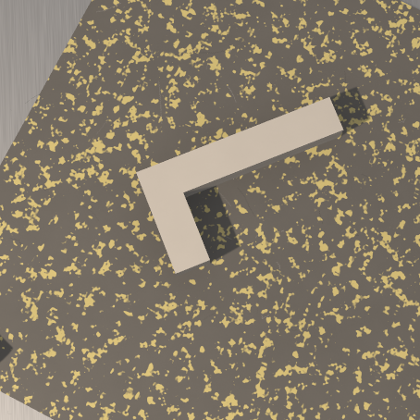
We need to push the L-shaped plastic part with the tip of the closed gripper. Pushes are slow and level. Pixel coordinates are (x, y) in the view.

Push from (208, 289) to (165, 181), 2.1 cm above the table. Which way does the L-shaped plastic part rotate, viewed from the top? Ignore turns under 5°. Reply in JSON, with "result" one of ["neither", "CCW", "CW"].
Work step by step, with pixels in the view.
In the view, it goes mostly up.
The center of mass is at (224, 174).
The push's line passes left of the center of mass.
Pushing up, left of the center of mass, turns it clockwise.
Answer: {"result": "CW"}
